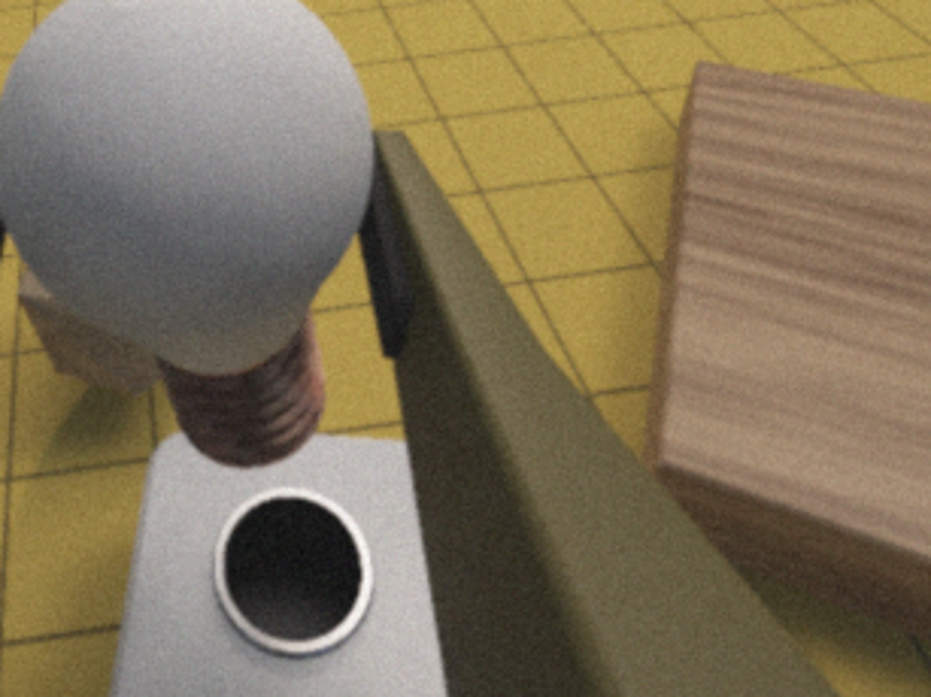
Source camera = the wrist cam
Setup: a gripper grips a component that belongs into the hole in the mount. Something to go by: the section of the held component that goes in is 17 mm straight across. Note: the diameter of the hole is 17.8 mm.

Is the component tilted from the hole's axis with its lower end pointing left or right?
right

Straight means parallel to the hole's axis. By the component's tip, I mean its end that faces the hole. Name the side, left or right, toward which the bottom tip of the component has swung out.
right

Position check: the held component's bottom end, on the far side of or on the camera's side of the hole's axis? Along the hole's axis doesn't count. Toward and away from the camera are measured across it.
far side

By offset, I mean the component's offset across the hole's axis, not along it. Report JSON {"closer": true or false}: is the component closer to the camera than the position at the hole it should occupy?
{"closer": false}

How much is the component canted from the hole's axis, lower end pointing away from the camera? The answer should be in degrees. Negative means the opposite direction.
-1
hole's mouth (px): (292, 564)
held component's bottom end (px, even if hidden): (251, 400)
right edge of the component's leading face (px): (321, 393)
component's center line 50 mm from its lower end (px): (148, 26)
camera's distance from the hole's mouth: 13.3 cm
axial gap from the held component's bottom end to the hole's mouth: 30.7 mm
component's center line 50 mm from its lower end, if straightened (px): (225, 24)
